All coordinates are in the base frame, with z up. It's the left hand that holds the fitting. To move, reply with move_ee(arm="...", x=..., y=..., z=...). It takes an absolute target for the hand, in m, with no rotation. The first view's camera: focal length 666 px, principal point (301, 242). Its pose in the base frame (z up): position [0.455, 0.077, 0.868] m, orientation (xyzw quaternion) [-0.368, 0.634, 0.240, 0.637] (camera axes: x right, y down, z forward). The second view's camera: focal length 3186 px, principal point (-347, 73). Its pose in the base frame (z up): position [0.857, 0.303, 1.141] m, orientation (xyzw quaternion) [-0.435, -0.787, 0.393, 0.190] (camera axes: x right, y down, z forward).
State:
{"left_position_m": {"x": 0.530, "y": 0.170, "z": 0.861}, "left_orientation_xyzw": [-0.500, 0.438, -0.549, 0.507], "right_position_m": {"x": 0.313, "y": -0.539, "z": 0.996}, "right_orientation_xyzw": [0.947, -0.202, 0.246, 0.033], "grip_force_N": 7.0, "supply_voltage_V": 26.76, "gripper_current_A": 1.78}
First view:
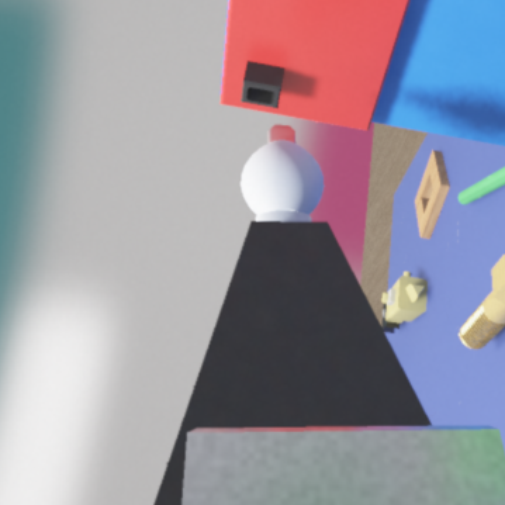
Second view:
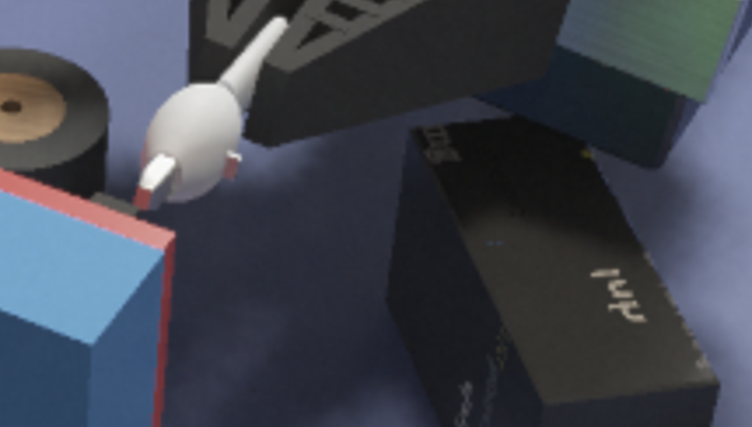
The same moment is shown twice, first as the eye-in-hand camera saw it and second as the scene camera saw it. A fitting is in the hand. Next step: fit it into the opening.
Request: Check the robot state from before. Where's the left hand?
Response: {"x": 0.530, "y": 0.170, "z": 0.861}
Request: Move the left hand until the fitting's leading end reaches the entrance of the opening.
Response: move_ee(arm="left", x=0.542, y=0.172, z=0.867)
